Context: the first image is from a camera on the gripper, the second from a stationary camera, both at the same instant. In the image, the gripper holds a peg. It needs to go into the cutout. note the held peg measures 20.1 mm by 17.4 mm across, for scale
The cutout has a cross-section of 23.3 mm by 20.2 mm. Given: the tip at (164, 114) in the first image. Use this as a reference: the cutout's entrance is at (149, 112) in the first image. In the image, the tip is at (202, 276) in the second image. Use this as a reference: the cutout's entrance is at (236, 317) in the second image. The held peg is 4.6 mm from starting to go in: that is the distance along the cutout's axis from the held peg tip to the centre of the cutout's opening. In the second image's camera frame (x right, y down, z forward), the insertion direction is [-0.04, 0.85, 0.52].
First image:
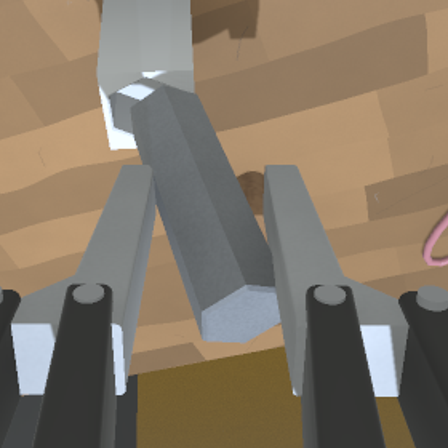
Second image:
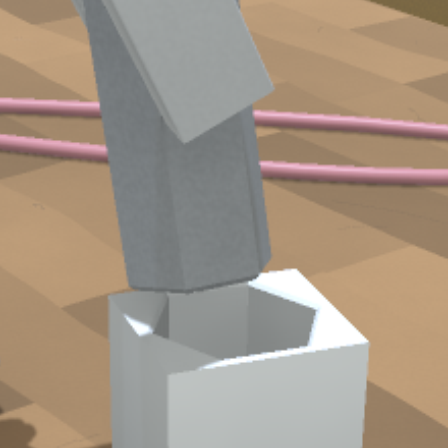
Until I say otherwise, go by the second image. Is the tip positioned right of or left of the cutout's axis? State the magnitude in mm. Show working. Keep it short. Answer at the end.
Tip at (202, 276), cutout at (236, 317)
Gap along the axis ≈ 4.6 mm
Pushed straight in, it lands at (201, 308)
Its miss has a component of 34.6 px left
Scale that way ≈ 7.55 px/mm
Offset = 34.6 / 7.55 = 4.6 mm
Final answer: 4.6 mm left
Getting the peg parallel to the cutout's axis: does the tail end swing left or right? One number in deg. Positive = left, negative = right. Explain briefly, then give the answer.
Tip at (202, 276)
10 mm back along its center line: (191, 201)
If it were straight, that would be at (202, 205)
The difference has a component of 11.8 px left
At about 7.77 px/mm, that's 11.8 / 7.77 = 1.5 mm
Its tail end leans asin(1.5 / 10) = 9° that way, so its tip points right
Final answer: -9
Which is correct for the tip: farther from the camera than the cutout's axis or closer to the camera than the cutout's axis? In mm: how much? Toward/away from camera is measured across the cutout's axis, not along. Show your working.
The second image: tip at (202, 276), cutout at (236, 317)
The first image: tip at (164, 114), cutout at (149, 112)
Let g be the gap along the axis, d the offset away from the second image's camera, and s the offset to the right in the second image
s ≈ -4.6 mm
In the second image it looks 5.3 mm out along the axis: 0.9 g + 0.44 d + 0.01 s = 5.3
In the first image it looks 3.8 mm across the axis (right is positive): 0.96 d - 0.28 s = 3.8
Solving: g = 4.7 mm, d = 2.6 mm
Final answer: 2.6 mm farther
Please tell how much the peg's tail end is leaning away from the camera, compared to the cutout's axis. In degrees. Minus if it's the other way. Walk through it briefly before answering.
If it were straight, the peg would be seen about 66° from end-on
It's seen about 78° from end-on
Its tail end leans 78 - 66 = 12° farther from the camera, so its tip points closer to the camera
Final answer: 12
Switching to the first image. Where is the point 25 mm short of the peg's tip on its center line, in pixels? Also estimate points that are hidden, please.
(191, 180)
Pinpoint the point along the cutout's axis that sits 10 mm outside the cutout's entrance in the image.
(149, 139)
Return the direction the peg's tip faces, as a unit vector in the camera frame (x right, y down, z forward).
[-0.28, -0.69, 0.67]
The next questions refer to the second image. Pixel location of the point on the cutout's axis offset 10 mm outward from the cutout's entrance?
(237, 247)
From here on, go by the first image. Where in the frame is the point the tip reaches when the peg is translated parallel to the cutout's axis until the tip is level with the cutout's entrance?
(164, 102)
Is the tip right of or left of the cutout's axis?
right
